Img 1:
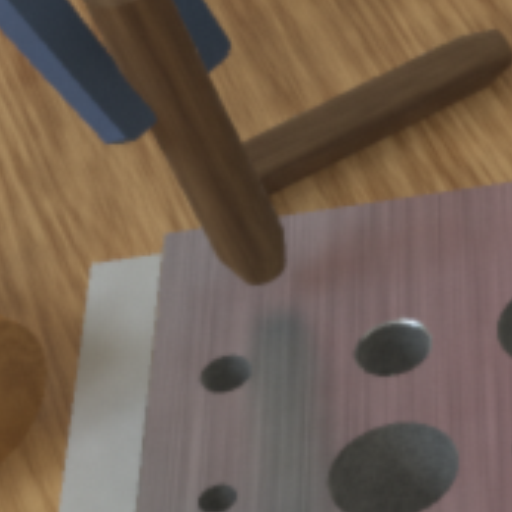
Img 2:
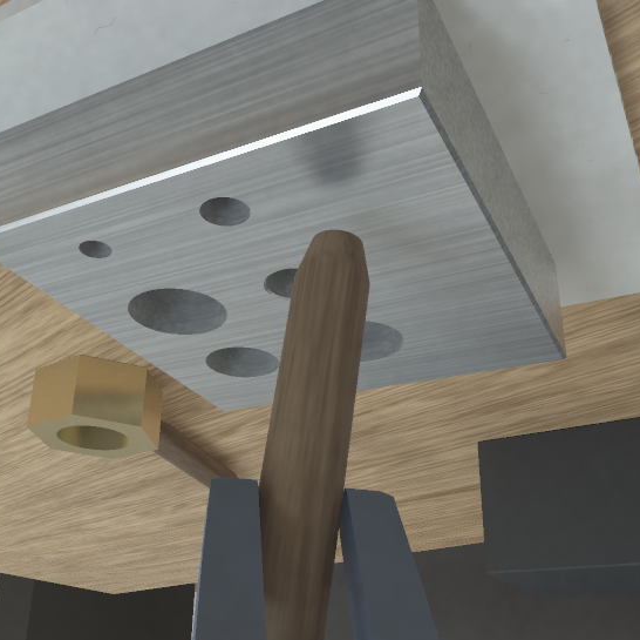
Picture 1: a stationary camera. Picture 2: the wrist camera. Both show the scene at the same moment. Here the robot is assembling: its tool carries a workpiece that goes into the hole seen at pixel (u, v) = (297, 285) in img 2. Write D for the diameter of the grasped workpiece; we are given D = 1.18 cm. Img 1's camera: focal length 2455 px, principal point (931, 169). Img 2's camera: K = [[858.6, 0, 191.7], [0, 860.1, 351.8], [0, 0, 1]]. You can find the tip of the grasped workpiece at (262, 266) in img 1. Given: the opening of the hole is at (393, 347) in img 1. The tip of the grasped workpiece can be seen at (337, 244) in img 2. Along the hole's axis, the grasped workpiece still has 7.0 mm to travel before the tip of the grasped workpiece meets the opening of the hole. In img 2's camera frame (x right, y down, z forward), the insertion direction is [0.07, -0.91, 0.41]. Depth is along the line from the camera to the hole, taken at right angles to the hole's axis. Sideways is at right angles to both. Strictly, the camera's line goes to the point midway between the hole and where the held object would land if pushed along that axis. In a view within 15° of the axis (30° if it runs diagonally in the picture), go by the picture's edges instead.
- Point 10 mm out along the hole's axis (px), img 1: (380, 306)

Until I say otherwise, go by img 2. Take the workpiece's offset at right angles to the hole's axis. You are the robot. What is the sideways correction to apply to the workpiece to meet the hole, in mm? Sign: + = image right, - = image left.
-6.8 mm
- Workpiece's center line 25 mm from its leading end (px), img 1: (214, 170)
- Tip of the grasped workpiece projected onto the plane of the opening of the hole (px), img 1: (272, 295)
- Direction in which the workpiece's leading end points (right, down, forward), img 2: [0.20, -0.89, 0.41]

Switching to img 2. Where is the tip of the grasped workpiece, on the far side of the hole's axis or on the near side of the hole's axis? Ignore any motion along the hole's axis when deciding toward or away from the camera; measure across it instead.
Near side

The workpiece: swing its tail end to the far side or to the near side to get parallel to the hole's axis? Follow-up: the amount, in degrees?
1° to the far side
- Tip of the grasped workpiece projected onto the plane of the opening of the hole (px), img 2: (337, 207)
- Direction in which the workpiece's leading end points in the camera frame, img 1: [0.11, 0.66, 0.75]

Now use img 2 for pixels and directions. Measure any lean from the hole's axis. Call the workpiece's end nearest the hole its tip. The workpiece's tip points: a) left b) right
b

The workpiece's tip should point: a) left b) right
a
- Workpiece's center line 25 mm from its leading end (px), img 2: (316, 385)
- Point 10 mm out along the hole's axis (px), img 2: (296, 332)
